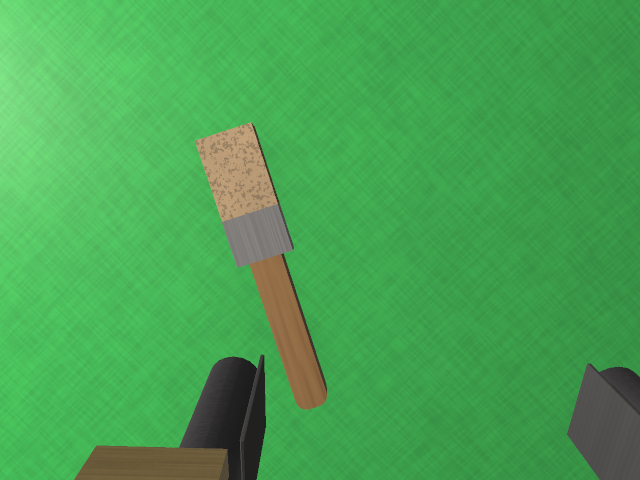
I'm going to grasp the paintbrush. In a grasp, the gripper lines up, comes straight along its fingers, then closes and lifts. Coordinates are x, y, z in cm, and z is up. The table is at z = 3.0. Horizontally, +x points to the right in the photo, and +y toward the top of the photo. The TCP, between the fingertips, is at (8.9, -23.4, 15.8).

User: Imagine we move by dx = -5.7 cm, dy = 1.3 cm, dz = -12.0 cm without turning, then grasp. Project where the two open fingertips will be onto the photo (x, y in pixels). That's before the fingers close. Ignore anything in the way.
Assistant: (190, 271) and (337, 275)

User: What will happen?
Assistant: It's held firmly, and lifts cleanly.
